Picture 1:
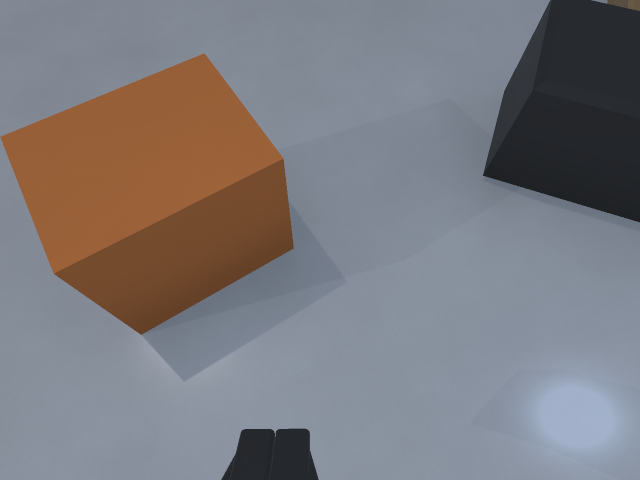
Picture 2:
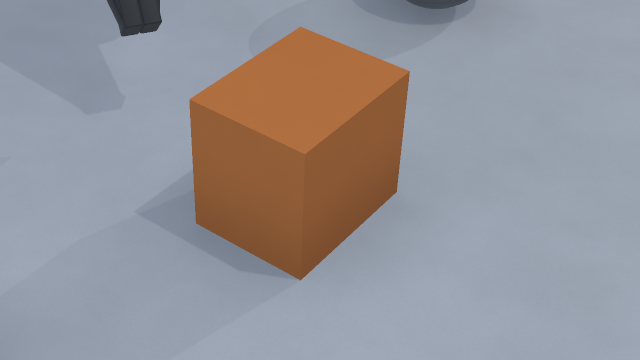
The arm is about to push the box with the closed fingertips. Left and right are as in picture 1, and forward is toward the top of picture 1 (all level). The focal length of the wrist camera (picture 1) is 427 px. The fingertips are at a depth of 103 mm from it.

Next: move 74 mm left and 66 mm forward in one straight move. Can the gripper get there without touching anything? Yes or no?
No

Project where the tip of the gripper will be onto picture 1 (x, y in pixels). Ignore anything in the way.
(48, 217)

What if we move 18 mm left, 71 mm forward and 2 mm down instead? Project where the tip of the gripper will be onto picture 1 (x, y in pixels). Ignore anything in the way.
(232, 207)

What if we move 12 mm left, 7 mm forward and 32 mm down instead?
(246, 433)

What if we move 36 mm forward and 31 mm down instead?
(289, 339)

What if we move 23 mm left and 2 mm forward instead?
(180, 448)

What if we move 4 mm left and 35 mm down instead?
(273, 457)
